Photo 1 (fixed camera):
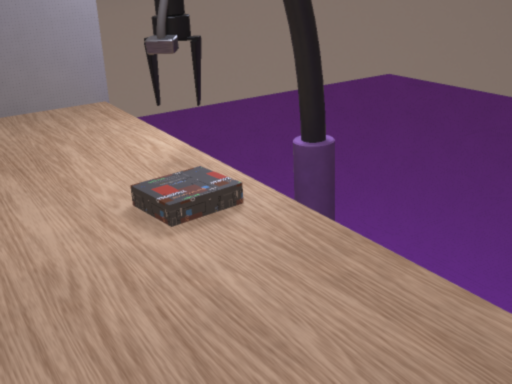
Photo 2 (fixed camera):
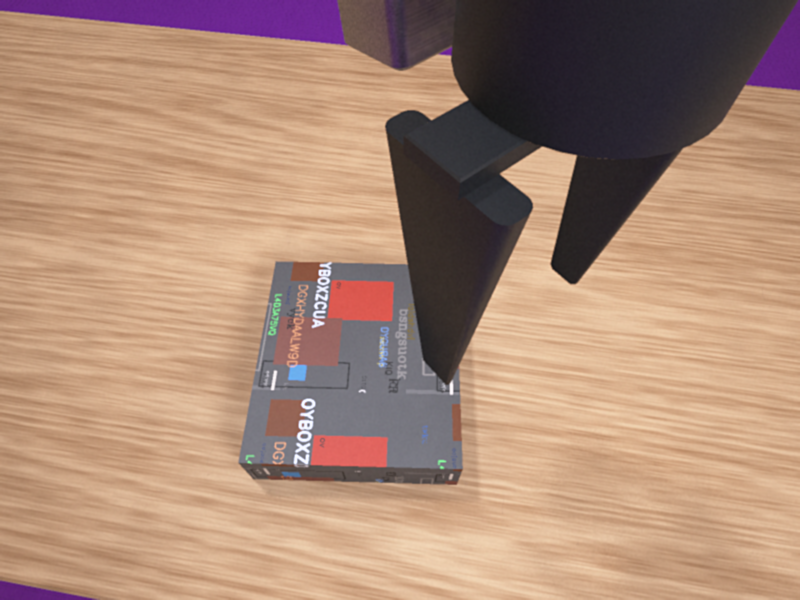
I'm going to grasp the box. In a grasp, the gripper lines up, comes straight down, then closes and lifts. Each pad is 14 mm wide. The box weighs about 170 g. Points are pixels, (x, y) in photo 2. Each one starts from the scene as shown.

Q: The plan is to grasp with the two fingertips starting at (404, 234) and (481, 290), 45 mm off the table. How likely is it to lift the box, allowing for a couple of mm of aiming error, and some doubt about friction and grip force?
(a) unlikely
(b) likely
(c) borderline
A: a

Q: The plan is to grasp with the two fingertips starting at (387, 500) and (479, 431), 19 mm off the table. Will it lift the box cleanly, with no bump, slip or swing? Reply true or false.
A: false
